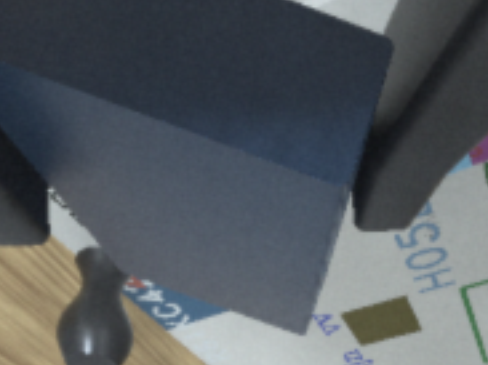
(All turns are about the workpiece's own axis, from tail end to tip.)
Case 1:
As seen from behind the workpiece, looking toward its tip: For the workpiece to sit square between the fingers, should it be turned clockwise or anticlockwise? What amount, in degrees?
22° anticlockwise

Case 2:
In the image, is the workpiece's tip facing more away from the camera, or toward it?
away
